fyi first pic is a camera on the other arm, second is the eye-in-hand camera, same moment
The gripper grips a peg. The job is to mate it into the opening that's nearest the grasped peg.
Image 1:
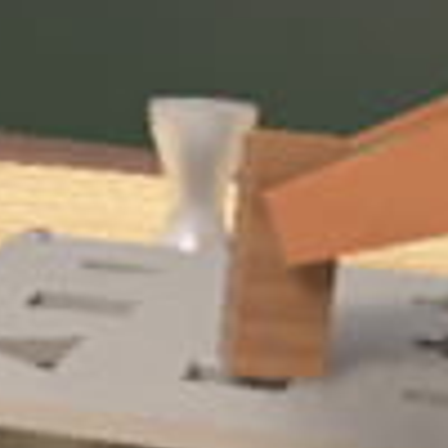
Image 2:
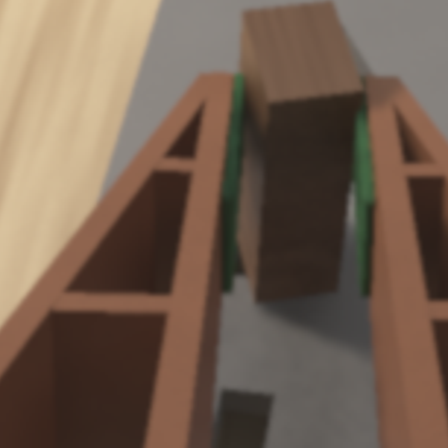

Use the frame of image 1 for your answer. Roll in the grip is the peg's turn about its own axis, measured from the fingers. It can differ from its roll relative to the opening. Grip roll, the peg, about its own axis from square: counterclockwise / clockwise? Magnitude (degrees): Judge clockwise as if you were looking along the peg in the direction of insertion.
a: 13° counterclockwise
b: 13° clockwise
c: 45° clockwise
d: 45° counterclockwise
a

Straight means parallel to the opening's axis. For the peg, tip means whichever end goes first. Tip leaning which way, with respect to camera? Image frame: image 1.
Toward the camera.

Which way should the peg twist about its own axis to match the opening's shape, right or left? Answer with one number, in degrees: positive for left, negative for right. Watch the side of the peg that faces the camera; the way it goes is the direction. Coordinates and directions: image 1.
21

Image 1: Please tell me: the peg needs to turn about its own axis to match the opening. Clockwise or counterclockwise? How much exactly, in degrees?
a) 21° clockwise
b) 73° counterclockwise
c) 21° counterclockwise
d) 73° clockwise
a

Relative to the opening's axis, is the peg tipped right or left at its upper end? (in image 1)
right

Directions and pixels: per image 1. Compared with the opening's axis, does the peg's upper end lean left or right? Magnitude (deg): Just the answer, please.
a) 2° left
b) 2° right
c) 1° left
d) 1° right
b
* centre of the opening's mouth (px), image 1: (239, 374)
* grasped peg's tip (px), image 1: (268, 370)
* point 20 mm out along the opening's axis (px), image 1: (250, 244)
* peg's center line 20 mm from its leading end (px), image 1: (285, 238)
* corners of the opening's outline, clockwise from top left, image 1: (199, 358), (291, 370), (283, 391), (186, 378)
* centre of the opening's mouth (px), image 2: (280, 231)
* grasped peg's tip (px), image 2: (283, 252)
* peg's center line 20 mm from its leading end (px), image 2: (293, 143)
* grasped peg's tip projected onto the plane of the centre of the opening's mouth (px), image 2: (283, 257)
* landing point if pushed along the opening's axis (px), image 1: (267, 375)

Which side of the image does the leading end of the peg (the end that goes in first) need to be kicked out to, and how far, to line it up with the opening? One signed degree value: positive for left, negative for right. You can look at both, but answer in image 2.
-4°
